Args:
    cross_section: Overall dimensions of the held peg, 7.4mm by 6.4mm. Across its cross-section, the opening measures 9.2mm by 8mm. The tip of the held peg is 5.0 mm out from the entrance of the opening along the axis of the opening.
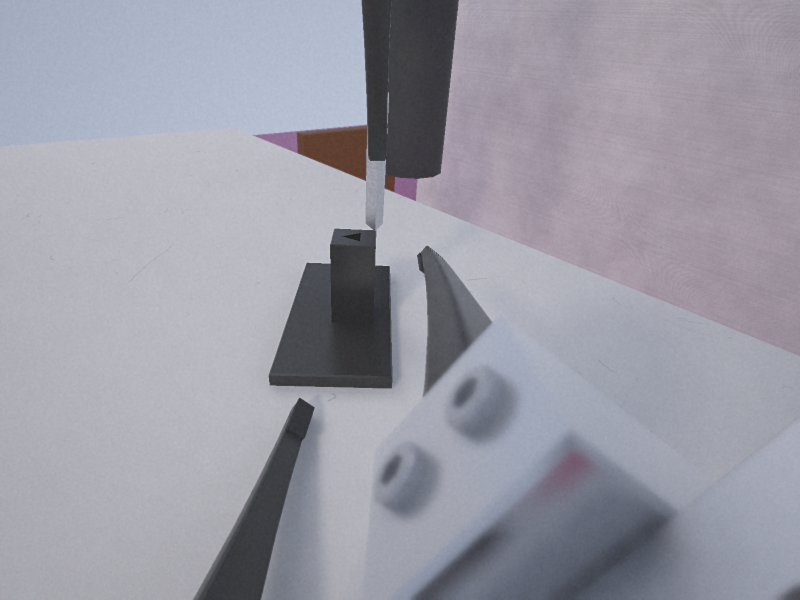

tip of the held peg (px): (374, 226)
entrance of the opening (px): (354, 236)
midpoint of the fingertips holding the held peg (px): (377, 156)
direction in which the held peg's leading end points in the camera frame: [-0.07, 0.75, 0.66]
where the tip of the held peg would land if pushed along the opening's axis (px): (374, 237)
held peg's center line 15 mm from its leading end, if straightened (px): (375, 191)
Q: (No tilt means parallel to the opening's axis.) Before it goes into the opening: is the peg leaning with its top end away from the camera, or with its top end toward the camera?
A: toward
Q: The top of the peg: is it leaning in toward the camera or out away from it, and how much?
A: In toward the camera, 10 degrees
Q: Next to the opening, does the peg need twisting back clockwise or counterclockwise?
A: counterclockwise
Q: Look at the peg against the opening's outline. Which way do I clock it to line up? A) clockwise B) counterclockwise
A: B
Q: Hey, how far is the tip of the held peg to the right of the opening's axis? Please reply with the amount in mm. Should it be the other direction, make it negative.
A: 8.5
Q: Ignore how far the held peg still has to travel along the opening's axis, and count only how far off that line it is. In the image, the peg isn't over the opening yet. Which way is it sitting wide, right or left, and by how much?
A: Right, 8.5 mm
